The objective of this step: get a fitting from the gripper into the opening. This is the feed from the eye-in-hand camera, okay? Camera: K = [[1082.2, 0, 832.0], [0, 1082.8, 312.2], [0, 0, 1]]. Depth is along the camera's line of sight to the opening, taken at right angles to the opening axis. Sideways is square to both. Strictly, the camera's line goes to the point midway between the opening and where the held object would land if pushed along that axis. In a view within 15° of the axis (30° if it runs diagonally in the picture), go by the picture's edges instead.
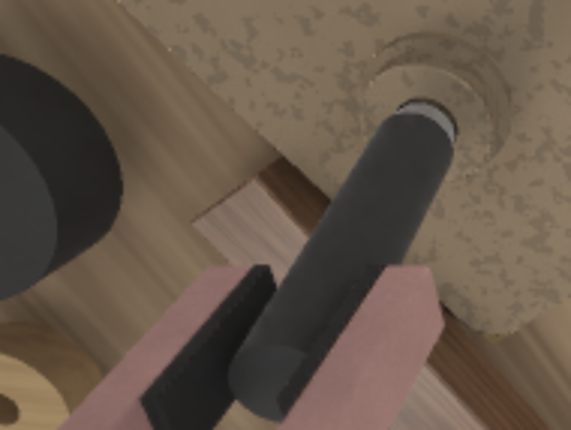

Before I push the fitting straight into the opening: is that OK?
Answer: Yes. It's lined up and straight, so slide it straight in.
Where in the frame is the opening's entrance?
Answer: (425, 126)
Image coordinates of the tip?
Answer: (423, 131)
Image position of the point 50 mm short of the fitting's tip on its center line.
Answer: (343, 274)
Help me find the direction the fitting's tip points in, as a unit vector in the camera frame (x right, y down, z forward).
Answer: [-0.08, -0.55, 0.83]
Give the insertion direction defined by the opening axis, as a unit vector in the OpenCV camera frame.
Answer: [-0.08, -0.55, 0.83]
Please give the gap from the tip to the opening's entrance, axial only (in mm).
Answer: 1.8 mm
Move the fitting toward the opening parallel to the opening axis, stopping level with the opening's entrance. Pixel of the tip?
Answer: (425, 126)
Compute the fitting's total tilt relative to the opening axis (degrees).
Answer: 0°
